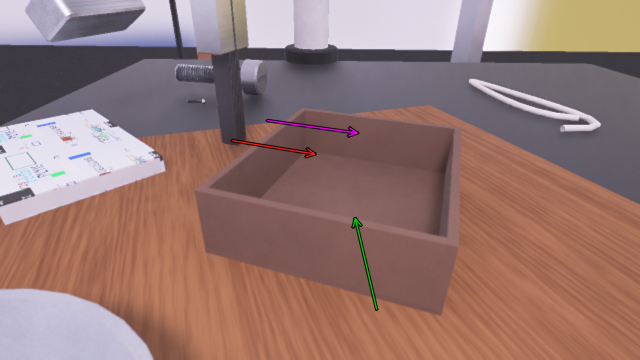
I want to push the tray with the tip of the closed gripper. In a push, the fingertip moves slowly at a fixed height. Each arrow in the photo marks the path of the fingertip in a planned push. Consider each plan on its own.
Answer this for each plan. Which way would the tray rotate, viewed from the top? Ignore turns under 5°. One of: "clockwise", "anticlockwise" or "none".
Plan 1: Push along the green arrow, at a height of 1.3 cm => none
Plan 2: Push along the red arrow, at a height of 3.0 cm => none
